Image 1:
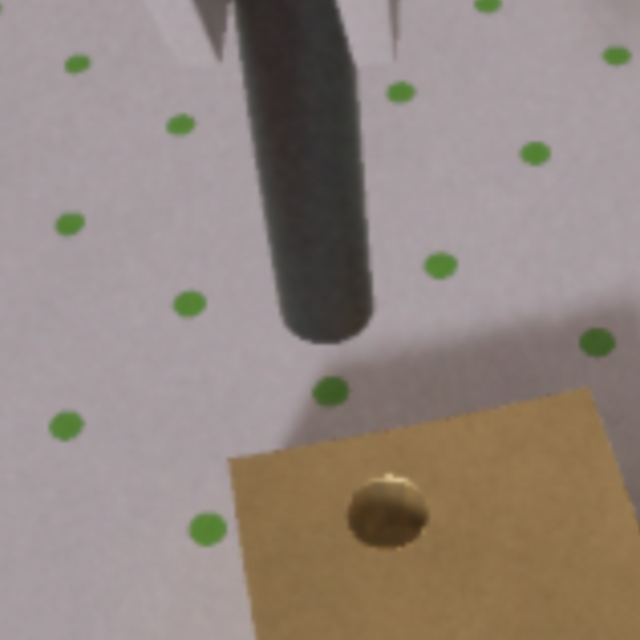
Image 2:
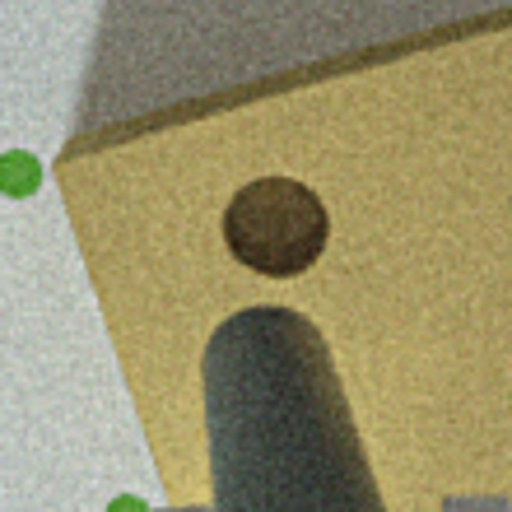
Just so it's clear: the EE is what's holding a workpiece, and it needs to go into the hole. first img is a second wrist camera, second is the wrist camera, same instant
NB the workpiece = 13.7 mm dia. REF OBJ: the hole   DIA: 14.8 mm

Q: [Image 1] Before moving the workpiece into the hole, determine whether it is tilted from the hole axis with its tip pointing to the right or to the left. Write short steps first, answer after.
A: Tip at (326, 306)
50 mm back along its center line: (298, 54)
If it were straight, that would be at (273, 55)
The difference has a component of 24.7 px to the right
At about 8.54 px/mm, that's 24.7 / 8.54 = 2.9 mm
Its tail end leans asin(2.9 / 50) = 3° that way, so its tip points to the left
Final answer: left
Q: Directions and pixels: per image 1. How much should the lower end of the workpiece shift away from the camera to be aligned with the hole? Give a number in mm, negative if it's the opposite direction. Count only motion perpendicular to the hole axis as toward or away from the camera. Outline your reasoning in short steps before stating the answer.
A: Image 1: tip at (326, 306), hole at (387, 512)
Image 2: tip at (266, 368), hole at (276, 226)
Let g be the gap along the axis, d the offset away from image 1's camera, and s the offset to the right in image 1
s ≈ -1.7 mm
In image 1 it looks 31.0 mm out along the axis: 0.45 g + 0.89 d + 0.01 s = 31.0
In image 2 it looks 14.5 mm out along the axis: 0.22 g - 0.94 d - 0.26 s = 14.5
Solving: g = 67.3 mm, d = 0.8 mm
Final answer: -0.8
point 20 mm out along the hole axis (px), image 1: (374, 462)
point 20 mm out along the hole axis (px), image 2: (278, 260)
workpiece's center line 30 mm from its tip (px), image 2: (289, 468)
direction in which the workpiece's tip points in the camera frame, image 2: [-0.05, -0.37, 0.93]
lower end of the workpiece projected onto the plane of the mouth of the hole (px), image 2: (264, 226)
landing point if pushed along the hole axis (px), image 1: (377, 512)
